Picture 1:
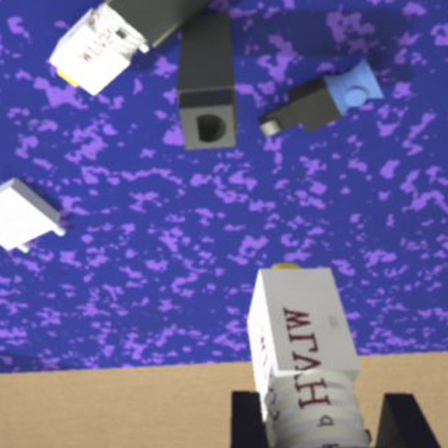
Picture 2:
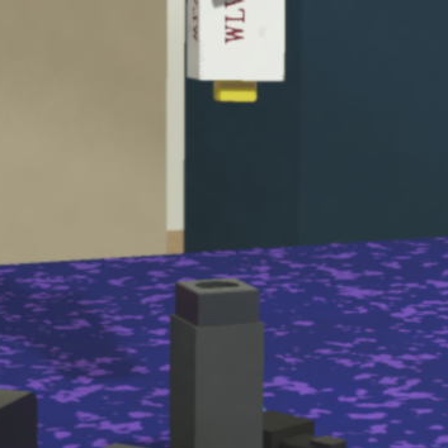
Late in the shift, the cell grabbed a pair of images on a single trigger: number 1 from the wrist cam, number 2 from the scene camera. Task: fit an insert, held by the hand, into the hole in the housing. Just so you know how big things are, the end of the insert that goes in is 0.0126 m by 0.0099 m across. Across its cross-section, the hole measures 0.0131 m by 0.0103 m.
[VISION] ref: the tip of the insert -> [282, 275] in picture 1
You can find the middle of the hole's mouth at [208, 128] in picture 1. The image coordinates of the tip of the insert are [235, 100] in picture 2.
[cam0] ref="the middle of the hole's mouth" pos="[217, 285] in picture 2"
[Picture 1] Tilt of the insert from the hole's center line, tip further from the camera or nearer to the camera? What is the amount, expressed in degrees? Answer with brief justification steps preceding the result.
If it were straight, the insert would be seen about 56° from end-on
It's seen about 57° from end-on
Its back end leans 57 - 56 = 1° further from the camera, so its tip points nearer to the camera
Answer: 1° nearer
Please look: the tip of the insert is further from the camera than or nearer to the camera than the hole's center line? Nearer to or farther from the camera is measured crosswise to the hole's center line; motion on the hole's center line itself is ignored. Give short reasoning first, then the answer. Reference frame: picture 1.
Picture 1: tip at [282, 275], hole at [208, 128]
Picture 2: tip at [235, 100], hole at [217, 285]
Let g be the gap along the axis, d the offset away from picture 1's camera, and s the offset to the right in picture 1
s ≈ 19.5 mm
In picture 1 it looks 41.5 mm out along the axis: 0.62 g + 0.78 d - 0.07 s = 41.5
In picture 2 it looks 56.2 mm out along the axis: 0.98 g + 0.07 d + 0.18 s = 56.2
Solving: g = 52.8 mm, d = 13.0 mm
Answer: Further
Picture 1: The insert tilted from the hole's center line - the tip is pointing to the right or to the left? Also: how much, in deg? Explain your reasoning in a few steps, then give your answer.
Tip at [282, 275]
30 mm back along its center line: [306, 388]
If it were straight, that would be at [298, 387]
The difference has a component of 8.0 px to the right
At about 4.36 px/mm, that's 8.0 / 4.36 = 1.8 mm
Its back end leans asin(1.8 / 30) = 3° that way, so its tip points to the left
Answer: 3° left
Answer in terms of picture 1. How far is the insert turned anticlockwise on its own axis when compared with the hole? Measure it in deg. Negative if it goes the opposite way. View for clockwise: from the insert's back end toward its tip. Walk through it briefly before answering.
Across its tip, its midline runs from [265, 275] to [298, 275]
Matched to the hole, that would run from [265, 277] to [298, 273]
So it's rolled about 9° clockwise
Answer: -9
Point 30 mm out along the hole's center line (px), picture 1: [208, 189]
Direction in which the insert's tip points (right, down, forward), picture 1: [-0.05, -0.60, 0.80]
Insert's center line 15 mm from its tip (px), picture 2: [235, 50]
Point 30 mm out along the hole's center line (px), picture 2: [217, 185]
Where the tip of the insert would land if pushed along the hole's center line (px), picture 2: [233, 271]
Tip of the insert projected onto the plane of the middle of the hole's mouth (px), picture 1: [264, 152]
